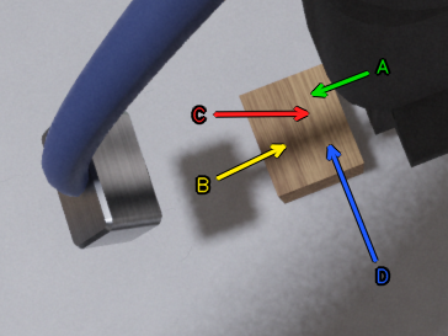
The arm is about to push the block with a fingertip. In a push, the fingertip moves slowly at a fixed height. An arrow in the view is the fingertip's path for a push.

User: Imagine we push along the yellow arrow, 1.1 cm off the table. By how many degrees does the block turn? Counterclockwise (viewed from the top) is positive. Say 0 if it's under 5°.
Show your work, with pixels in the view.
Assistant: The push goes from [218, 178] to [283, 146].
In the view, it goes mostly right.
The center of mass is at [303, 136].
The push's line passes through the center of mass.
Pushing right, through the center of mass, slides it with almost no turn.
Answer: 0
